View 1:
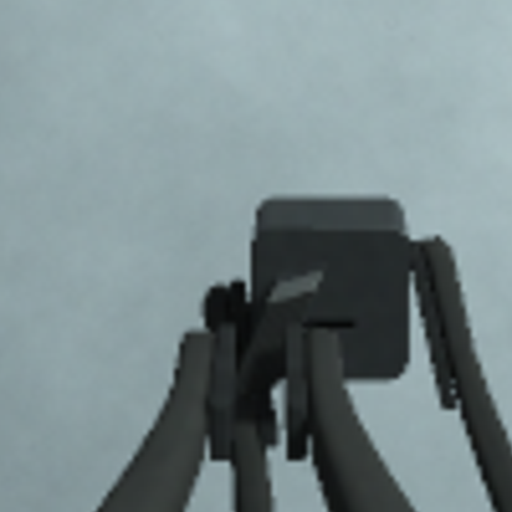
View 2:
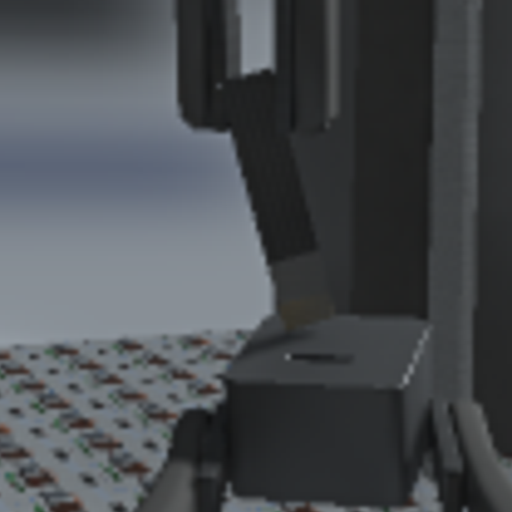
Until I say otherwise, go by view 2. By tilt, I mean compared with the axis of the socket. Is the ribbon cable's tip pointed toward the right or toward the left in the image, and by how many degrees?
Toward the right, 11.1°

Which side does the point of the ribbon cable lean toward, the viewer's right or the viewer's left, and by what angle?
The viewer's right, 11.1°

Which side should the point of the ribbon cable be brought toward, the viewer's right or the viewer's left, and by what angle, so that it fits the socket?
The viewer's left, 11.1°

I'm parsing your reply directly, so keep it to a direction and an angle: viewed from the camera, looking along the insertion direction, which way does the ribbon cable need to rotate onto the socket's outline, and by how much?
clockwise 22.1°

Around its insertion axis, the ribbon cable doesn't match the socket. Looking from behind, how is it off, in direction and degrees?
Counter-clockwise by 22.1°

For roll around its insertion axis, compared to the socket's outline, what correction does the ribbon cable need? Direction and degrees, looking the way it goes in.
Clockwise 22.1°

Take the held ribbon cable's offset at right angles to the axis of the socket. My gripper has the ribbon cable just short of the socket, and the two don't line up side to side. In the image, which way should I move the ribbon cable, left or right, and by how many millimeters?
Right, 1 mm

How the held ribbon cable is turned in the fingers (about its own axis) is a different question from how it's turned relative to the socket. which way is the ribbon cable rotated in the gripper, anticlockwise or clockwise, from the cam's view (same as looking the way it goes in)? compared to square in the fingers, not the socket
anticlockwise

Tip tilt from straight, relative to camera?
4.4° away from the camera.

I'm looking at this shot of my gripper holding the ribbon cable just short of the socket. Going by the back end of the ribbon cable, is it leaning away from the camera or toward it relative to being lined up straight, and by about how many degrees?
Toward the camera, 4.4°

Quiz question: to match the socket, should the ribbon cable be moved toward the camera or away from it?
Toward it
